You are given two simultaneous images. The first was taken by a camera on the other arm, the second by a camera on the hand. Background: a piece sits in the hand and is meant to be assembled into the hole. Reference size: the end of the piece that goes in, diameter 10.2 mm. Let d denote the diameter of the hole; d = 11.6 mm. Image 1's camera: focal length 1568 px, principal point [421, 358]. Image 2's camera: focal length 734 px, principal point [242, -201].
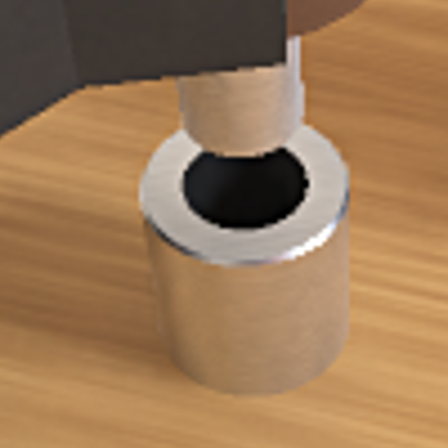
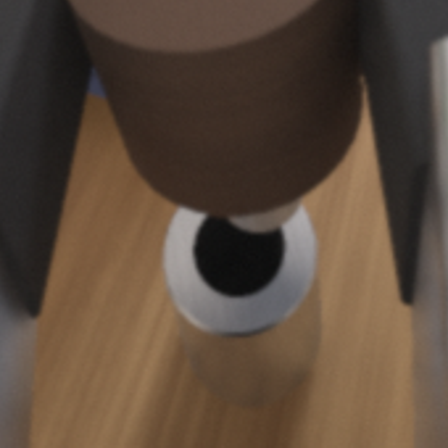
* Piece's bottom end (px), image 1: [241, 117]
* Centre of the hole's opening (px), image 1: [245, 183]
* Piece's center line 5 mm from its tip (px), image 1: [238, 71]
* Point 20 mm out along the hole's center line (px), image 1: [232, 14]
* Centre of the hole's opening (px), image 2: [239, 246]
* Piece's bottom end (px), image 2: [261, 188]
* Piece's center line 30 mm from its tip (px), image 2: [222, 11]
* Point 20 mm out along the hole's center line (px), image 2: [222, 152]
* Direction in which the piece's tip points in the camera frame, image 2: [0.13, 0.83, 0.54]
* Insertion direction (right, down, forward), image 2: [0.09, 0.84, 0.54]
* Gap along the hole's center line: 12.0 mm
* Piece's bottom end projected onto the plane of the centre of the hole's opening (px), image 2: [268, 241]
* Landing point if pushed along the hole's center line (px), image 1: [248, 213]
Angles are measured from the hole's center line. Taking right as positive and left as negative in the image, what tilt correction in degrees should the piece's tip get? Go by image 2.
-3°
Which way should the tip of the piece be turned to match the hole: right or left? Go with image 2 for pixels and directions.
Left
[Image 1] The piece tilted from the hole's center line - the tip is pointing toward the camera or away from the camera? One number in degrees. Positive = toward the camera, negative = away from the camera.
3
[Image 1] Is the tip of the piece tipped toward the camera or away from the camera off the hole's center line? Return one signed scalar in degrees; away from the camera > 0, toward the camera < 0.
-3
